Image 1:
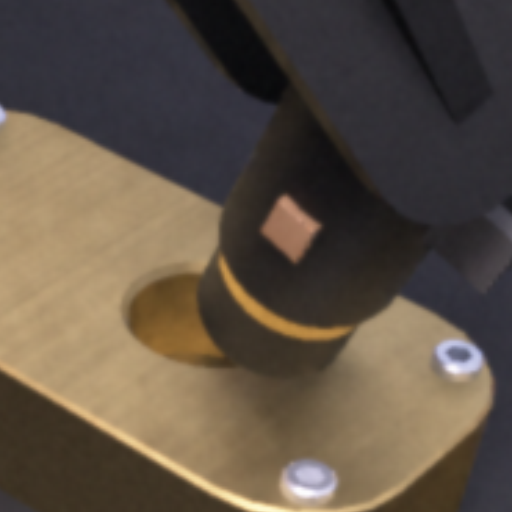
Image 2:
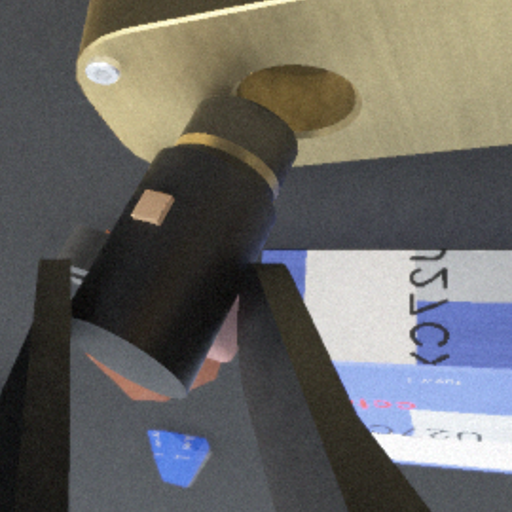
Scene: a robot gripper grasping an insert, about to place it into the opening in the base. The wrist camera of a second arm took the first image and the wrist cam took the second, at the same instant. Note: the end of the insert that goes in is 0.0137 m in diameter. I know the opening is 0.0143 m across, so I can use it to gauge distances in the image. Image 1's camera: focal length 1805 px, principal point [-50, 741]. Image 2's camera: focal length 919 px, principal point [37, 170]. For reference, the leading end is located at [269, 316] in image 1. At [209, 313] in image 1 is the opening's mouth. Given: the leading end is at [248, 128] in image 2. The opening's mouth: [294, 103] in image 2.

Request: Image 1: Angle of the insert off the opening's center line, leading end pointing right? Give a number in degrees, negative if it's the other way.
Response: -15
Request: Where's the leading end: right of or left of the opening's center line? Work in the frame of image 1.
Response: Right
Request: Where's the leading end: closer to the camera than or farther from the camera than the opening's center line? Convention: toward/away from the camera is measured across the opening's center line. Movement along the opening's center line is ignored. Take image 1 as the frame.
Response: Closer
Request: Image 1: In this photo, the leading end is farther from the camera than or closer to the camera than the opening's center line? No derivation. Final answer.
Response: Closer
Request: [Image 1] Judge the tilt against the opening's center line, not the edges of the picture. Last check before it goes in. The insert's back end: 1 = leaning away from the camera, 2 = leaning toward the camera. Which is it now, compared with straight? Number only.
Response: 2
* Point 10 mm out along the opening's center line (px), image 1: [224, 214]
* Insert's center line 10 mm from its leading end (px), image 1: [315, 242]
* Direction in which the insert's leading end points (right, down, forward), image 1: [-0.22, 0.39, 0.89]
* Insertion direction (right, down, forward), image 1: [-0.02, 0.65, 0.76]
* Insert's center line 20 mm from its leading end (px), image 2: [175, 260]
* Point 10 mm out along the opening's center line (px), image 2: [289, 173]
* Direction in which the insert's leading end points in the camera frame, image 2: [0.50, -0.80, 0.34]
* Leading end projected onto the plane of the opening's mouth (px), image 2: [249, 112]
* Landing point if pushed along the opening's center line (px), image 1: [264, 338]
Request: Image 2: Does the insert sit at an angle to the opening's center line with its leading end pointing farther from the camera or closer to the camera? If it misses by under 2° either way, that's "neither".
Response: Closer
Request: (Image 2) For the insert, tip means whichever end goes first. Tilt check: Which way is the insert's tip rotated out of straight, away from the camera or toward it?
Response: The tip is rotated 3° toward the camera.
